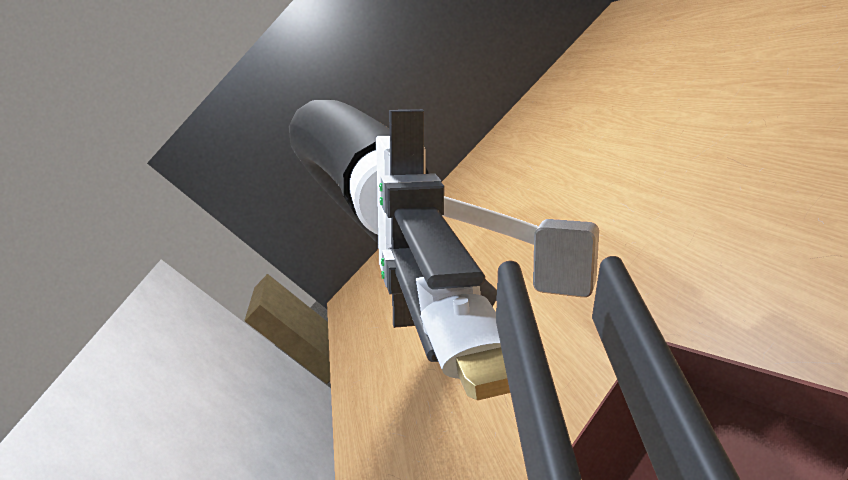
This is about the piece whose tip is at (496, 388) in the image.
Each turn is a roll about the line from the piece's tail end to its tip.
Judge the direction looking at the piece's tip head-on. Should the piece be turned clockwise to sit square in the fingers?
Yes
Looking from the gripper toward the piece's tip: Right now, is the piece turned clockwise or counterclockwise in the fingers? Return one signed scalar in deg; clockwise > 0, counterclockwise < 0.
8
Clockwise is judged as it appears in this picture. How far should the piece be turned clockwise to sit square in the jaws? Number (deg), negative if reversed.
8
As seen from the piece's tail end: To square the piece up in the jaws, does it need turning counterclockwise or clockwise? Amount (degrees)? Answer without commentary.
Counterclockwise, 8 degrees
